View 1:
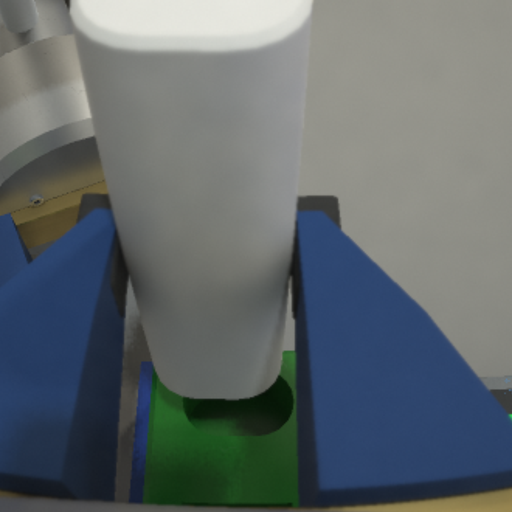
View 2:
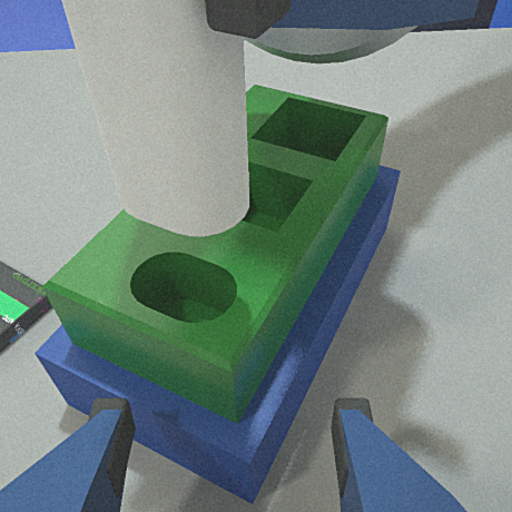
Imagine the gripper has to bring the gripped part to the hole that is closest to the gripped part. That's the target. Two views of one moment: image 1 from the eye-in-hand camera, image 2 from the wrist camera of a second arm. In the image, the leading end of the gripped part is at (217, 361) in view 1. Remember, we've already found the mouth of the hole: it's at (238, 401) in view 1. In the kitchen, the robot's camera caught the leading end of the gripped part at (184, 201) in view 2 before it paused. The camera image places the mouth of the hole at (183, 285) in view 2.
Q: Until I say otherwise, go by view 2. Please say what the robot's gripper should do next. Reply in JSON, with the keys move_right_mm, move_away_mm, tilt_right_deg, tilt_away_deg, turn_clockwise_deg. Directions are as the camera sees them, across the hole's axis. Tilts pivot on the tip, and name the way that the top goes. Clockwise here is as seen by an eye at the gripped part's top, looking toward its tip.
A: {"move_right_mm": -4.0, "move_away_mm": 2.1, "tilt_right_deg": 0, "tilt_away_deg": 0, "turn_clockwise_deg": 0}
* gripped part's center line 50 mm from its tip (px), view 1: (208, 249)
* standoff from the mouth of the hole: 30 mm
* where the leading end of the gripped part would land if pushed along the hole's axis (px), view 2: (199, 288)
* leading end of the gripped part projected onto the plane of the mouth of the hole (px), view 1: (221, 404)
